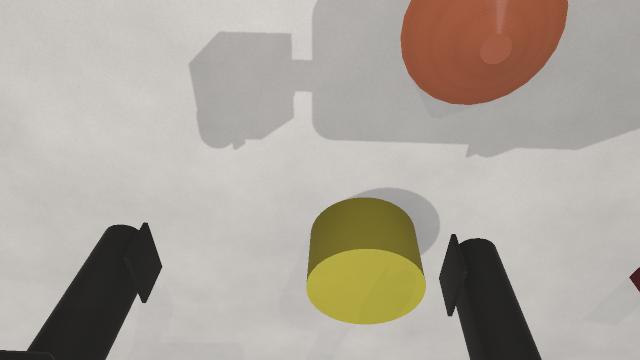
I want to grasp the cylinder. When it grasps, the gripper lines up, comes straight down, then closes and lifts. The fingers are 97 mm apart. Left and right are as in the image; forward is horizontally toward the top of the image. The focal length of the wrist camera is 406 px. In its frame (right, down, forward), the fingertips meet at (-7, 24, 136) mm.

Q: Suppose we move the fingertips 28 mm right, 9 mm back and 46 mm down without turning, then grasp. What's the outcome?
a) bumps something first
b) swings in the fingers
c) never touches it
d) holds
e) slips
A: c
